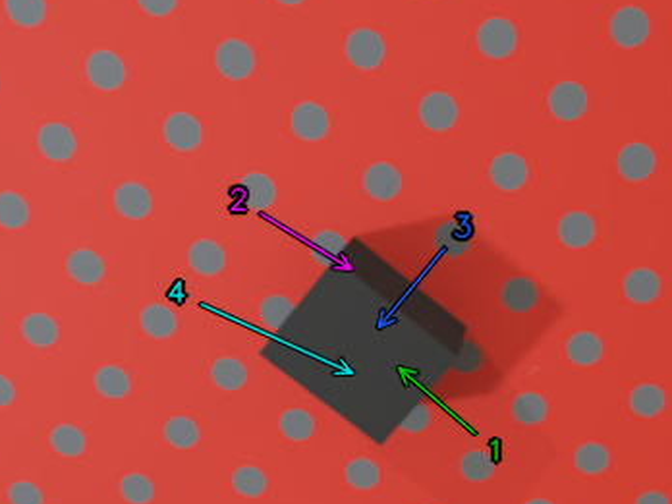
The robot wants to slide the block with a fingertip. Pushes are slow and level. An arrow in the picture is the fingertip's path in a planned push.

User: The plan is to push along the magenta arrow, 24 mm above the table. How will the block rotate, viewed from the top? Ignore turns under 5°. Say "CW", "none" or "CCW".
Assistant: CW
